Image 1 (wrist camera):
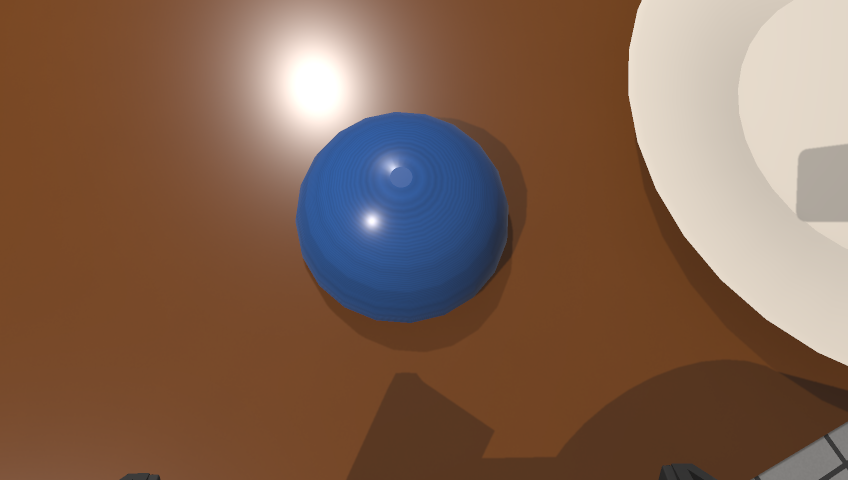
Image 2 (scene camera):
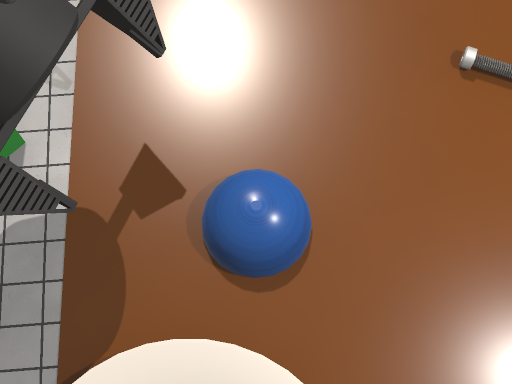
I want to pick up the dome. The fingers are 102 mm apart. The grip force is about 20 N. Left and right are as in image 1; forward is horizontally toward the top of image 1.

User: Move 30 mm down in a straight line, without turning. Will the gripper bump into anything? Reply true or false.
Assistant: false
